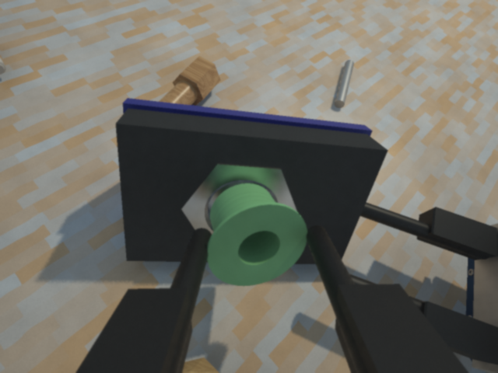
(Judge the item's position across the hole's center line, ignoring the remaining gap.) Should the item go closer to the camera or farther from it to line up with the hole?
Farther
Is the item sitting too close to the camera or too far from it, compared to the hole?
Too close
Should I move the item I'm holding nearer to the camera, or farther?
I should move it farther.
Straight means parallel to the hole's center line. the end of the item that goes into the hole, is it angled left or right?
left
